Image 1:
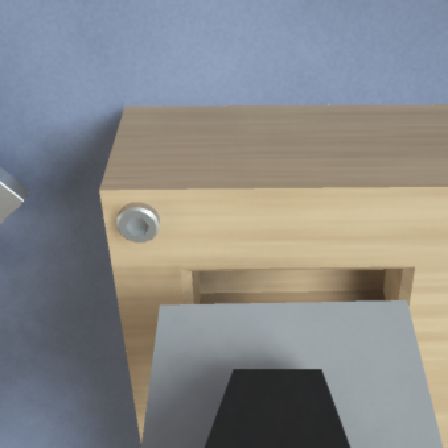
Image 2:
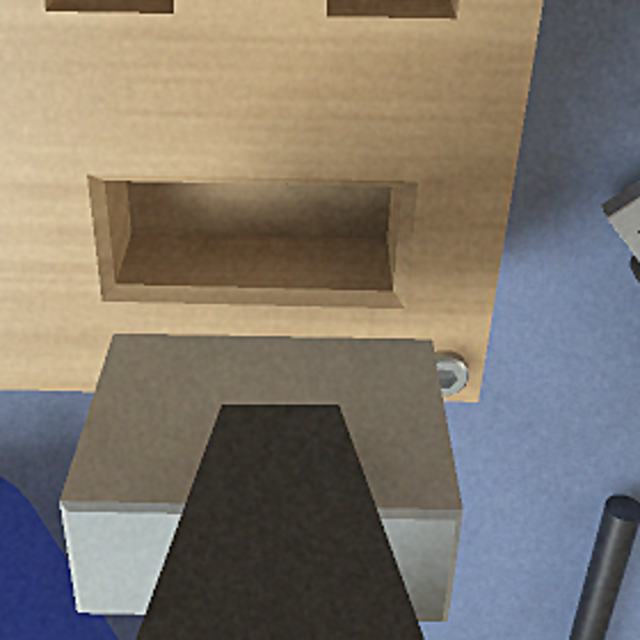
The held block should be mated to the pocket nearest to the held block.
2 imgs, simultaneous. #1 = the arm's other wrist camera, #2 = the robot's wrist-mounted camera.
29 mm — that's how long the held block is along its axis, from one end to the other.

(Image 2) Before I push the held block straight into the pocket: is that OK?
No. Swing the held block's tail end 3° away from the camera, pivoting on its leading end. Shift the held block 3.9 mm left and 8.7 mm toward the camera. Then push it straight in.

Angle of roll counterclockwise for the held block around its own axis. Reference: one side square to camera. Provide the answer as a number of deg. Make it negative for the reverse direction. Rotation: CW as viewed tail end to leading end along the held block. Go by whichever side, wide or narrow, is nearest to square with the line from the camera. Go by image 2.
3
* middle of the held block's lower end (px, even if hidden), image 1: (283, 335)
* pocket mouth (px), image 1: (297, 310)
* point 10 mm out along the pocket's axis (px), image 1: (300, 347)
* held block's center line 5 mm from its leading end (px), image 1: (284, 359)
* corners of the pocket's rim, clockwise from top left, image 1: (190, 277), (404, 274), (395, 340), (196, 343)
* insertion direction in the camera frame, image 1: [-0.03, -0.63, 0.77]
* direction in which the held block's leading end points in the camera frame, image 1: [-0.03, -0.67, 0.74]
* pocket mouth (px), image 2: (252, 244)
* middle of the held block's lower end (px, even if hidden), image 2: (272, 385)
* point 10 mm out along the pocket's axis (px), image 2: (247, 287)
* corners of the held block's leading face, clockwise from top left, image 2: (120, 335), (425, 340), (416, 432), (129, 426)
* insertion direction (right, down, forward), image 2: [0.03, -0.58, 0.81]
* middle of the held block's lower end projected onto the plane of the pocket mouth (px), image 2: (277, 303)
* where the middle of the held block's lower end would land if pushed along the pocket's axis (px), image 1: (279, 269)

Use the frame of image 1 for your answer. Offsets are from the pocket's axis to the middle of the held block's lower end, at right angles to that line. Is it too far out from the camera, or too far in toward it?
Too far in toward the camera, 9.1 mm.

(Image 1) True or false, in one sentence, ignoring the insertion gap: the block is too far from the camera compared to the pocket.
False, it is not too far from the camera.

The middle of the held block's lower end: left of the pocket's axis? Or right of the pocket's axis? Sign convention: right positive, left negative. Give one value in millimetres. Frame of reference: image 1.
-2.5
